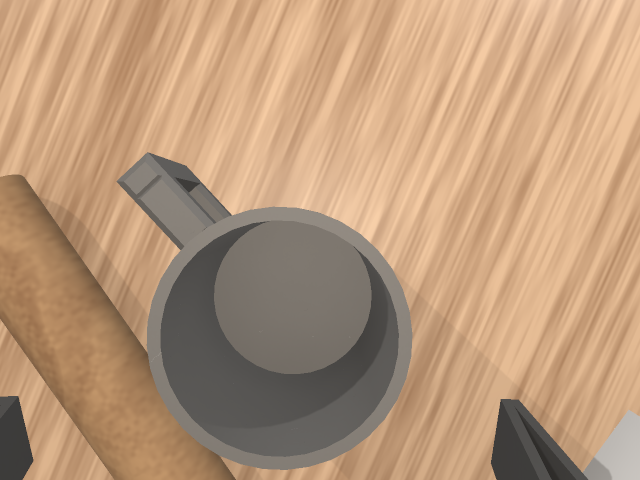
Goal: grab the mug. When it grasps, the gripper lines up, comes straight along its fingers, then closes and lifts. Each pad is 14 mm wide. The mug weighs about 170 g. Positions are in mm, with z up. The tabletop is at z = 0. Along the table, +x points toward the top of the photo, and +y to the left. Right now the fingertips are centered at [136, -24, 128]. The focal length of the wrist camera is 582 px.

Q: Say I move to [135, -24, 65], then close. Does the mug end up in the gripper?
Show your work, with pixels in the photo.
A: Open fingertips: [139, 348] and [432, 350]
Their height above the table: 65 mm
Way in: clear.
The fingers overlap it by 20 mm from their tips.
Width at the pads: 67 mm
Once gripped, the pads press on it head-on.
Weight: about 170 g
Center of mass: [275, 296]
The pads can hold that.
Answer: Yes.
